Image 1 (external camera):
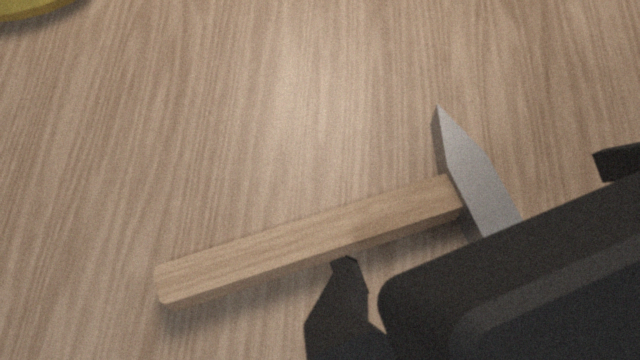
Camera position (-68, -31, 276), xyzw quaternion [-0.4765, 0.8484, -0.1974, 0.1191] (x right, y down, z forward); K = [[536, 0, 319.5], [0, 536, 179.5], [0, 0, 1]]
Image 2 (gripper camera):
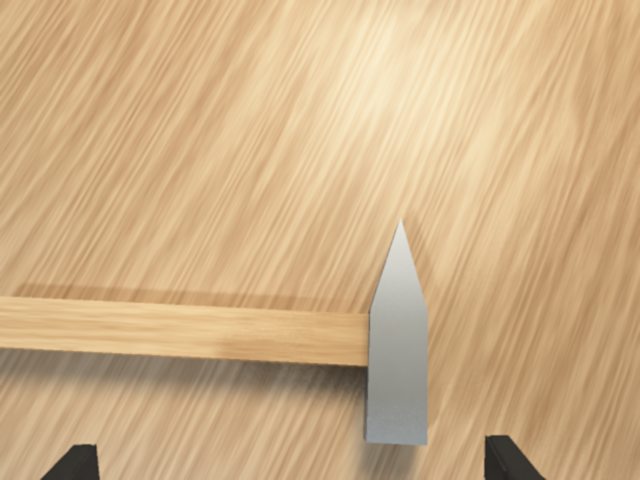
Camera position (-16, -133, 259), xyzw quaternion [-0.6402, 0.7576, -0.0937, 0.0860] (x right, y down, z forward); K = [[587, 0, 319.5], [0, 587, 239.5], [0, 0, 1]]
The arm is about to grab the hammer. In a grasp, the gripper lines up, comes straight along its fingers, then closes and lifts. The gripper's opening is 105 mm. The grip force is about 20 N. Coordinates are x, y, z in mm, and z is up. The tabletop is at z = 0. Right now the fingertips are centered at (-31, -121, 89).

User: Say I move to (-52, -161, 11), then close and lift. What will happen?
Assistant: The fingers miss it, and close on air.
